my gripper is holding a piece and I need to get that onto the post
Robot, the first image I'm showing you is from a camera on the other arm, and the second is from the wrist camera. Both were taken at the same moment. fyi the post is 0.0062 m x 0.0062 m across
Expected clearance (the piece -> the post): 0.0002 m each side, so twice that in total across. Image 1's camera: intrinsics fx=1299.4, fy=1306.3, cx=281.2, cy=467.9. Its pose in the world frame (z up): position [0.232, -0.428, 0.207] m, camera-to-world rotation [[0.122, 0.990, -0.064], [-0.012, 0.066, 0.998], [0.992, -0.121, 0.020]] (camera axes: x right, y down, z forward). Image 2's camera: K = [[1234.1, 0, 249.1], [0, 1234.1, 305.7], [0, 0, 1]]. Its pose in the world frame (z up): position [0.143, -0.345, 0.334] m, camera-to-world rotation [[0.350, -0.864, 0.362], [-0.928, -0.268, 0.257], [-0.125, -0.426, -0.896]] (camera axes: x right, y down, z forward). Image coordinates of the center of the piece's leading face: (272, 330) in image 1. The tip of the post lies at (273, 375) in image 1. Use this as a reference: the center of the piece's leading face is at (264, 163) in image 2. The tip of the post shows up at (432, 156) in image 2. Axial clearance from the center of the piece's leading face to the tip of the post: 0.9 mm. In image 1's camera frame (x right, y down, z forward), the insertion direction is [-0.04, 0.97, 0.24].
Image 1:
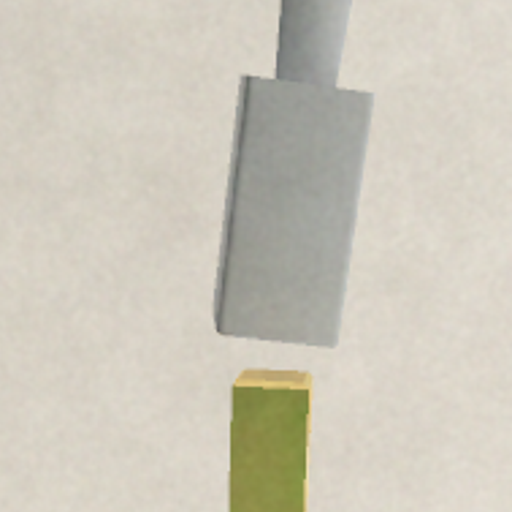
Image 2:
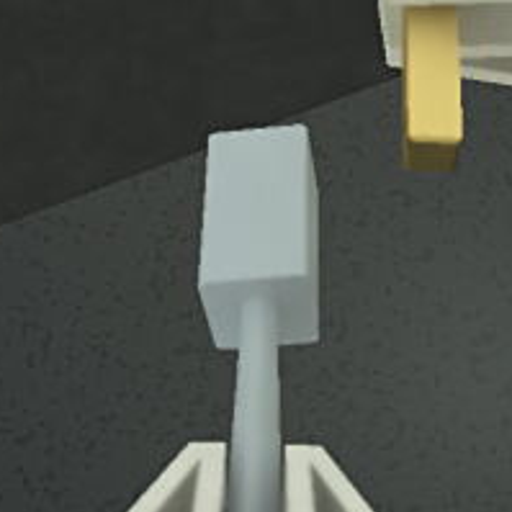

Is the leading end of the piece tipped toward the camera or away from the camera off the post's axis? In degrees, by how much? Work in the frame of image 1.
3° away

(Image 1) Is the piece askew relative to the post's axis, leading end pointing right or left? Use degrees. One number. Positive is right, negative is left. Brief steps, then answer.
Leading end at (272, 330)
20 mm back along its center line: (301, 116)
If it were straight, that would be at (280, 114)
The difference has a component of 21.0 px right
At about 10.83 px/mm, that's 21.0 / 10.83 = 1.9 mm
Its tail end leans asin(1.9 / 20) = 5° that way, so its leading end points left
Final answer: -5

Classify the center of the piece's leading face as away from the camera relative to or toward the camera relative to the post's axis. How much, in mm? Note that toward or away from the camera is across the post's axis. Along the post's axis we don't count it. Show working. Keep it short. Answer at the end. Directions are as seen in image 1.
Image 1: leading end at (272, 330), post at (273, 375)
Image 2: leading end at (264, 163), post at (432, 156)
Let g be the gap along the axis, d the offset away from image 1's camera, and s the offset to the right in image 1
s ≈ -0.2 mm
In image 1 it looks 4.3 mm out along the axis: 0.99 g + 0.17 d = 4.3
In image 2 it looks -19.6 mm across the axis (right is positive): -1.0 d + 0.07 s = -19.6
Solving: g = 1.0 mm, d = 19.6 mm
Final answer: 19.6 mm away

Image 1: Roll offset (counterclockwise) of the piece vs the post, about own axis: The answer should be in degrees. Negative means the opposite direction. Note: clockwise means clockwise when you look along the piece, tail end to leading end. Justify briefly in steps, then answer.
Across its leading end, its midline runs from (213, 323) to (331, 337)
Matched to the post, that would run from (214, 321) to (331, 339)
So it's rolled about 10° counterclockwise
Final answer: 10

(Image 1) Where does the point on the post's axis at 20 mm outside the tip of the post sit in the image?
(282, 121)

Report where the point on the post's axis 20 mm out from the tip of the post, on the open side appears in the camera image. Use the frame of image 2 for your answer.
(435, 298)

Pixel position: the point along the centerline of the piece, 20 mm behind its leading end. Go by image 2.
(260, 292)

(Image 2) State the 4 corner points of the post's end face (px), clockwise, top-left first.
(412, 140), (457, 143), (451, 172), (407, 169)

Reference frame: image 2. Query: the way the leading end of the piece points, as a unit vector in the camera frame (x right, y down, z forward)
[0.03, -0.77, 0.63]

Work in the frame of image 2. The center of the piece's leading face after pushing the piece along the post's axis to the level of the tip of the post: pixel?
(264, 157)

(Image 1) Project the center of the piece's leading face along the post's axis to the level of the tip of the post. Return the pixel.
(272, 340)

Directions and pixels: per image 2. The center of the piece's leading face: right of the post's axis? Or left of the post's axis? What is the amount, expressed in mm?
19.7 mm left

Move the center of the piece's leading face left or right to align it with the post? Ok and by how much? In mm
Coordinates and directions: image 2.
19.7 mm right
